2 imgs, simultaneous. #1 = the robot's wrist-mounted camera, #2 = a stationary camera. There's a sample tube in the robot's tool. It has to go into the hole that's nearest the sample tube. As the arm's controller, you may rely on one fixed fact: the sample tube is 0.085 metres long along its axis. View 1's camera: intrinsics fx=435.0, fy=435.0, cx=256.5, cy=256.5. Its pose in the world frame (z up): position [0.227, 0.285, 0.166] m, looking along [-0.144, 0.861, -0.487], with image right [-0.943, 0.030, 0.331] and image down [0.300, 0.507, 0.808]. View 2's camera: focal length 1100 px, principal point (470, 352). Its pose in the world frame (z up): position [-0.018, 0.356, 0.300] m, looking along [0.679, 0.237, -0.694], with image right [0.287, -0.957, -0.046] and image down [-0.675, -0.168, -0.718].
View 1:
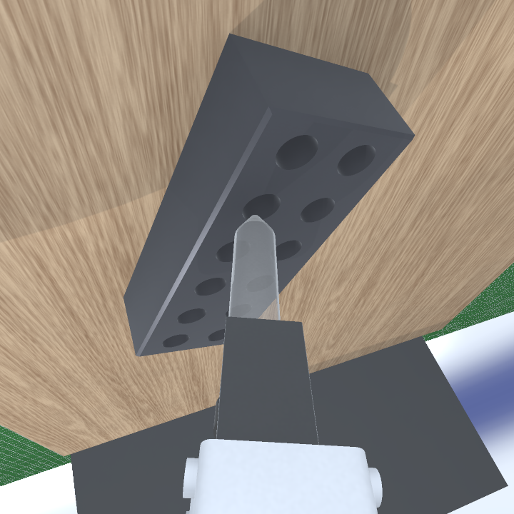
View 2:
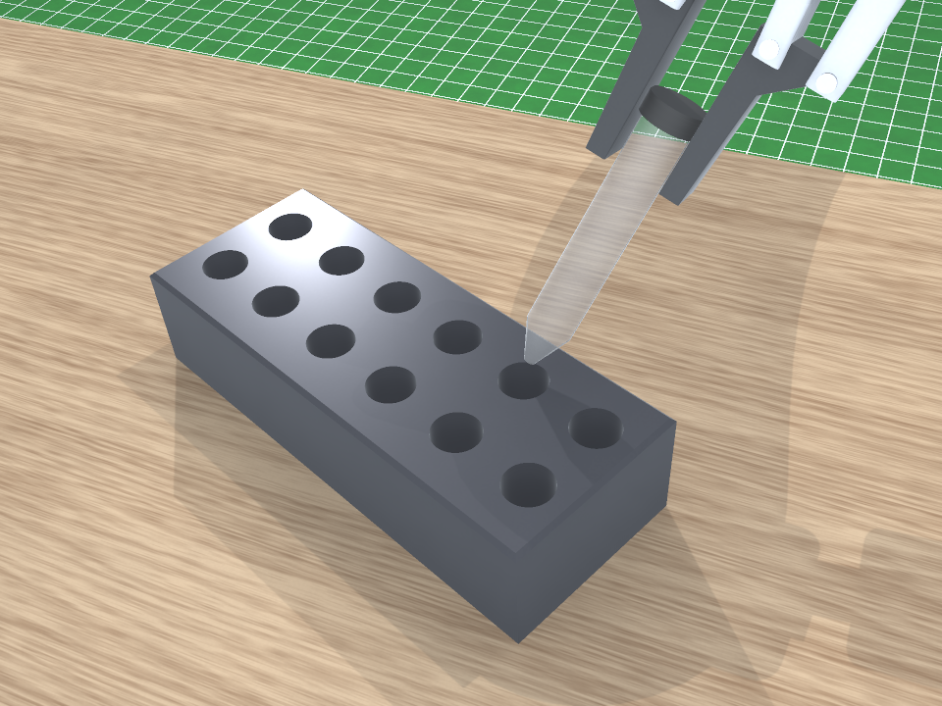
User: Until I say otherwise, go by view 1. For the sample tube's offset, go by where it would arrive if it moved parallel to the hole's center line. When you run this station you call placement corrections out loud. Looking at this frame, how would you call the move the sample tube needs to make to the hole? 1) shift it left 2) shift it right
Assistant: 2
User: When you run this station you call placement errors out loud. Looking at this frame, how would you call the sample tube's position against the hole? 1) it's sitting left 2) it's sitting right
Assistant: 1
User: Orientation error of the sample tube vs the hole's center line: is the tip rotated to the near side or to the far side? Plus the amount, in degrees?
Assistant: Far side, 26.9°
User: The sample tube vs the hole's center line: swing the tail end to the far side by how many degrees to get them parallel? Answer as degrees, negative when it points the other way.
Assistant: 26.9
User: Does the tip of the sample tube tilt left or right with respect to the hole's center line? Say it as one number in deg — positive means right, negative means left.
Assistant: 11.8
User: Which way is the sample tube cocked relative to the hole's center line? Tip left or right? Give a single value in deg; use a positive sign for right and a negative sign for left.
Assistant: 11.8
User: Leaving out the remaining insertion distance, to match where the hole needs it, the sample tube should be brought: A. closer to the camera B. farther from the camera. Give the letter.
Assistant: B
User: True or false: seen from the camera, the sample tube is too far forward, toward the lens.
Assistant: True
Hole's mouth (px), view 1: (261, 208)
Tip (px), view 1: (255, 218)
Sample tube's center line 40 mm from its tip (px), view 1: (254, 291)
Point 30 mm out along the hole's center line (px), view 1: (291, 274)
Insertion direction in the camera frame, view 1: [-0.33, -0.81, 0.49]
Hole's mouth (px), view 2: (523, 380)
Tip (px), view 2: (529, 360)
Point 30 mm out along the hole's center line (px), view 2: (522, 302)
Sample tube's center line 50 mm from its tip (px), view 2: (612, 218)
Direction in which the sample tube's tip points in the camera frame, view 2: [-0.42, 0.76, 0.50]
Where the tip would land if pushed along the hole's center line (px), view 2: (529, 371)
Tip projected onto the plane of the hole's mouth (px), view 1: (251, 209)
